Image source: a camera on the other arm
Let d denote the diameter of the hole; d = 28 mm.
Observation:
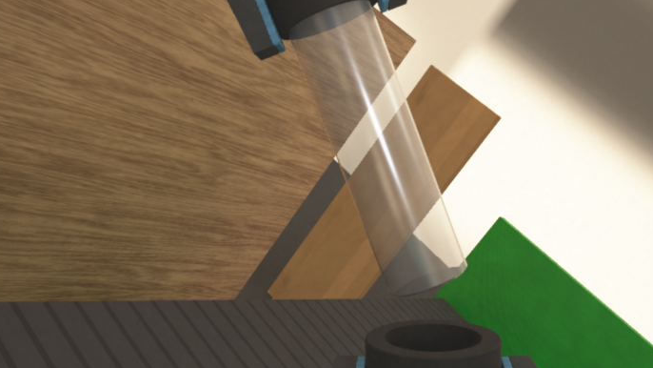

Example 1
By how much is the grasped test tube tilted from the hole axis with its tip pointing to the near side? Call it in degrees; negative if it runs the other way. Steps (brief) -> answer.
If it were straight, the grasped test tube would be seen about 79° from end-on
It's seen about 77° from end-on
Its rear end leans 79 - 77 = 2° to the near side, so its tip points to the far side
=> -2
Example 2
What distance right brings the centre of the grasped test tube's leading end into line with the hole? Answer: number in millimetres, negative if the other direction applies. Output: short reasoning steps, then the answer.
Tip at [429, 281], hole at [432, 336]
Gap along the axis ≈ 10.6 mm
Pushed straight in, it lands at [429, 313]
Its miss has a component of 3.8 px left
Scale that way ≈ 3.26 px/mm
Offset = 3.8 / 3.26 = 1.2 mm
=> 1.2
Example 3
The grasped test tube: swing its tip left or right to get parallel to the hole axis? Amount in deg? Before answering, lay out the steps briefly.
Tip at [429, 281]
50 mm back along its center line: [373, 136]
If it were straight, that would be at [429, 125]
The difference has a component of 55.2 px left
At about 3.16 px/mm, that's 55.2 / 3.16 = 17.5 mm
Its rear end leans asin(17.5 / 50) = 20° that way, so its tip points right
=> 20 degrees left
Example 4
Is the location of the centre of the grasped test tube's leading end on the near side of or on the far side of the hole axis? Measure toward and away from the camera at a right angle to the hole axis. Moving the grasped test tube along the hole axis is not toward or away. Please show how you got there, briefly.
Tip at [429, 281], hole at [432, 336]
Gap along the axis ≈ 10.6 mm
Pushed straight in, it lands at [429, 313]
Its miss has a component of 23.3 px to the far side
Scale that way ≈ 0.86 px/mm
Offset = 23.3 / 0.86 = 27.1 mm
=> Far side
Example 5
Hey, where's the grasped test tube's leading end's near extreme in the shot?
[429, 290]
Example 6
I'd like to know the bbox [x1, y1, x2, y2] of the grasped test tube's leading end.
[394, 266, 464, 297]
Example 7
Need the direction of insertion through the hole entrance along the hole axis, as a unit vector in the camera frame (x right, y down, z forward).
[0.01, 0.99, 0.13]
